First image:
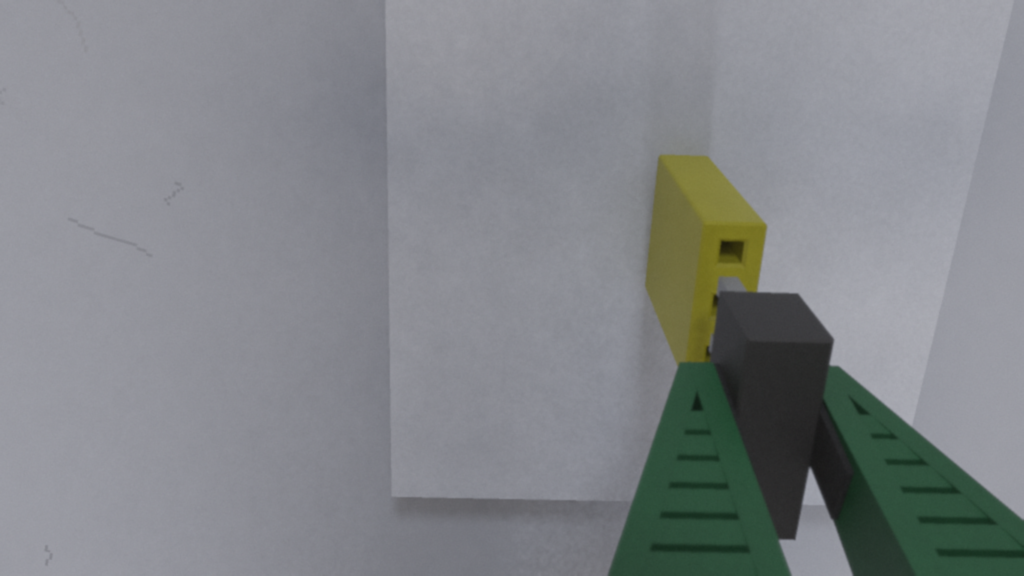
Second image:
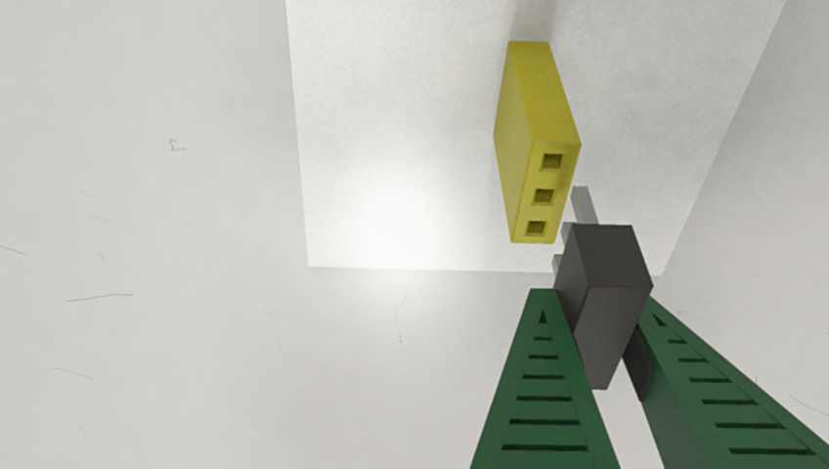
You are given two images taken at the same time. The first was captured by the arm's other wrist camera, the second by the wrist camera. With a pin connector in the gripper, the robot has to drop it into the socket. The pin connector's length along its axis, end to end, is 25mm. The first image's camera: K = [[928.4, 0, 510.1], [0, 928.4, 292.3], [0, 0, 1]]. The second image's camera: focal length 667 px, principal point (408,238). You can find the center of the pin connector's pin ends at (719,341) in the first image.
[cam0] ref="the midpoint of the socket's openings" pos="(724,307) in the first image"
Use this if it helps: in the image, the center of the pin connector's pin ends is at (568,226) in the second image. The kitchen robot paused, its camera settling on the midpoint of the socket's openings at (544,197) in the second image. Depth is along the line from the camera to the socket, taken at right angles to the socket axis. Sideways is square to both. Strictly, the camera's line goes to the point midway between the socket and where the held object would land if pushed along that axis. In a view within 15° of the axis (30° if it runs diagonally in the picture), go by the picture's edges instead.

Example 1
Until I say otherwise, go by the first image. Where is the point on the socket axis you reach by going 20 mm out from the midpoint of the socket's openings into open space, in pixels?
(763,374)
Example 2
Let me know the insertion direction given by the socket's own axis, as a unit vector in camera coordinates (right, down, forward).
[-0.02, -0.39, 0.92]
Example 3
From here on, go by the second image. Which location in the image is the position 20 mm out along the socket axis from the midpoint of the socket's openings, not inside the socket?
(562,277)
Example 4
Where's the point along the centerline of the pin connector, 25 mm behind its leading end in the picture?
(598,342)
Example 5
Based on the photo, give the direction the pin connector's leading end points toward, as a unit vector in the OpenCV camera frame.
[-0.01, -0.70, 0.72]
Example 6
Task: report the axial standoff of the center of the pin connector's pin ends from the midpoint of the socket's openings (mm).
9 mm
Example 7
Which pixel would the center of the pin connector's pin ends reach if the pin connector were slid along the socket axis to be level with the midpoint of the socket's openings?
(559,193)
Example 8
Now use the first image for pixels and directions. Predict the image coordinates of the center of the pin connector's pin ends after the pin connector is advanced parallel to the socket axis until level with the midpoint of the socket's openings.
(704,313)
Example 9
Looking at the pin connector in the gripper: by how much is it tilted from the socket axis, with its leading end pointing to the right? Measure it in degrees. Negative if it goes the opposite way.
0.0
